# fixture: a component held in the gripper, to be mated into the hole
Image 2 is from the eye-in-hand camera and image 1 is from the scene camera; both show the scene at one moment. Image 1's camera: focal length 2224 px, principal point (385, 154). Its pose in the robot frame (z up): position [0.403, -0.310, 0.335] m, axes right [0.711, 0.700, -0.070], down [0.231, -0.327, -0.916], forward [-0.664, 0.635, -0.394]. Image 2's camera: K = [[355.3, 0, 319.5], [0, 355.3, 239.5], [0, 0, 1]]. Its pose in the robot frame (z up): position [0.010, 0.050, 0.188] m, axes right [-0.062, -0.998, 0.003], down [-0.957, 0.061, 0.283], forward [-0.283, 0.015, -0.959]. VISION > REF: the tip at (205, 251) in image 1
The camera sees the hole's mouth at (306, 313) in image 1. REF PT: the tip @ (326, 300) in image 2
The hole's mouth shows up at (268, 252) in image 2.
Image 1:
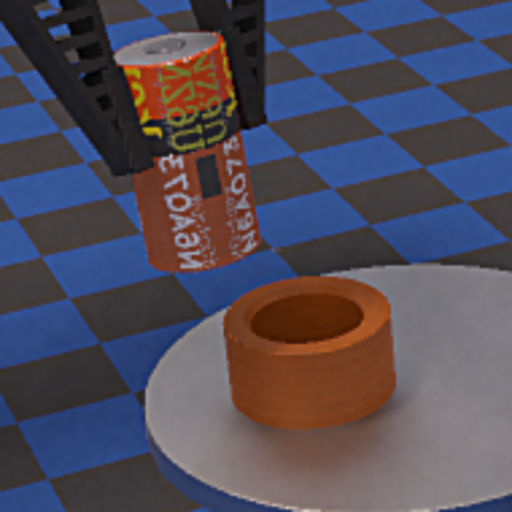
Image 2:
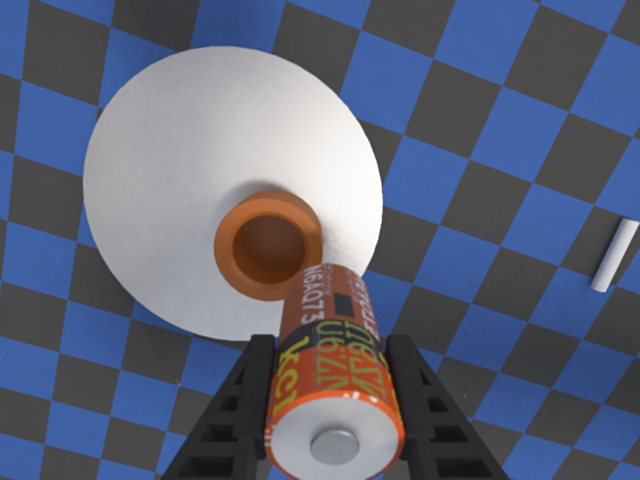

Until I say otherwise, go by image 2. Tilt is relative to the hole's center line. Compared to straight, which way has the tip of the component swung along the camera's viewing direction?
Toward the camera

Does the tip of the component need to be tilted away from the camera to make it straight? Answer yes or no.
yes

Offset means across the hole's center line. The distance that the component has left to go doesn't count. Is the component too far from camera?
Yes

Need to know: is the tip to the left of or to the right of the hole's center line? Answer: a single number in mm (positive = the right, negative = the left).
27.5
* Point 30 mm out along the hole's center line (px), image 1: (298, 221)
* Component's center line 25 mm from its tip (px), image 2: (328, 342)
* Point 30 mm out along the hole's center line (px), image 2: (257, 277)
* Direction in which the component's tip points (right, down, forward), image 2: [-0.01, -0.40, 0.92]
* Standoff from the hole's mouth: 26.7 mm
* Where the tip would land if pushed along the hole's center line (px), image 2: (325, 274)
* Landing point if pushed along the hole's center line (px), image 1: (214, 333)

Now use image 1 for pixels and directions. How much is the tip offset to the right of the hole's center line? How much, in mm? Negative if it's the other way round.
-27.5

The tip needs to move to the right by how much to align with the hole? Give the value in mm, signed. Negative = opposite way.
27.5

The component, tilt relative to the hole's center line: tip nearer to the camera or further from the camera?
Nearer
